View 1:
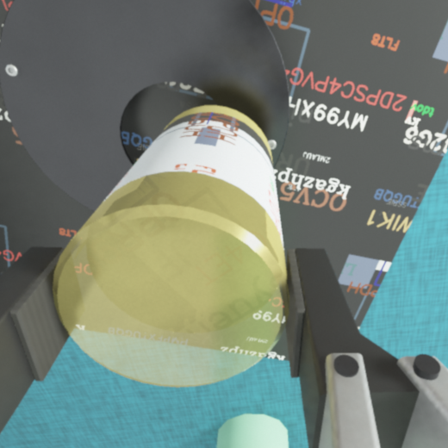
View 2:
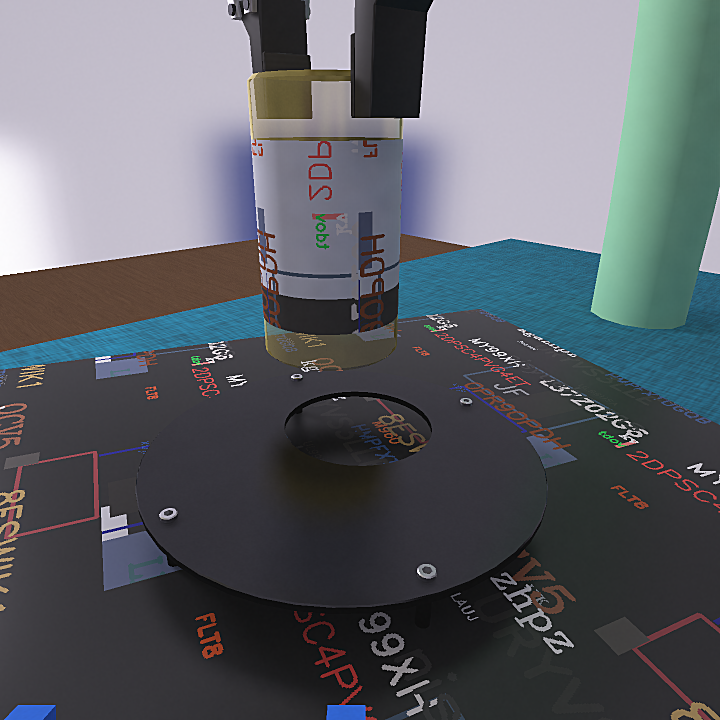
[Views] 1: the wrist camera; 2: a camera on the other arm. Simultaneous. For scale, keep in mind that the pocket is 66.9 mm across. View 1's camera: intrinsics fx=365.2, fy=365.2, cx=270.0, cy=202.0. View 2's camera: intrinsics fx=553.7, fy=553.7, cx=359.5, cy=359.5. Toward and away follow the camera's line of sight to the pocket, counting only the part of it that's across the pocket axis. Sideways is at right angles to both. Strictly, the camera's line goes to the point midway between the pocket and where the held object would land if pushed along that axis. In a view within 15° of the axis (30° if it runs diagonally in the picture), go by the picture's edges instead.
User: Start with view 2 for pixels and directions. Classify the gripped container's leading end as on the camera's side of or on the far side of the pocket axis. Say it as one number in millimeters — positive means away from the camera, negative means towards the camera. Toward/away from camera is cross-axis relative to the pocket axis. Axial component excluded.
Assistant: 23
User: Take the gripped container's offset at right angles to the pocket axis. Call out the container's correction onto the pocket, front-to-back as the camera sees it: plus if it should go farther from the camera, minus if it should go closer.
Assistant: -23 mm
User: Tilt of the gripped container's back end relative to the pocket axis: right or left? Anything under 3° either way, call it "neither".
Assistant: neither
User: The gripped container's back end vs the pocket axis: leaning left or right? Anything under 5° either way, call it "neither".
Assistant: neither
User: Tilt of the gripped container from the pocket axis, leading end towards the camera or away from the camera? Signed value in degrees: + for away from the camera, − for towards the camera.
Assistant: 0
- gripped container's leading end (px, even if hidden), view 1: (215, 162)
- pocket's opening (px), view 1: (176, 139)
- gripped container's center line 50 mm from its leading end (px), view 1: (203, 203)
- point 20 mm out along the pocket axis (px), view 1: (169, 150)
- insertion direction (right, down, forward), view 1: [-0.03, -0.46, 0.89]
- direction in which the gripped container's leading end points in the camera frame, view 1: [-0.04, -0.44, 0.90]
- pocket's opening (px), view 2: (358, 424)
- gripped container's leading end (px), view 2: (331, 346)
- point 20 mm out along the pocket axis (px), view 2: (359, 384)
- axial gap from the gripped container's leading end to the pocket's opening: 29 mm
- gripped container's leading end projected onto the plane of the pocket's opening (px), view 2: (331, 400)
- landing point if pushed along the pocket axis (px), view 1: (220, 145)
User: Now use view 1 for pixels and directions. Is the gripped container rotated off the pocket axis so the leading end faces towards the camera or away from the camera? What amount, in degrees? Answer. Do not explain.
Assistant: away, 1°
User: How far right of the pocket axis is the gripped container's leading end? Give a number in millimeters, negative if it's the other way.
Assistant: 25
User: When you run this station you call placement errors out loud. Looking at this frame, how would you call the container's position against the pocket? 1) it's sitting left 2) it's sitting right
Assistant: 2
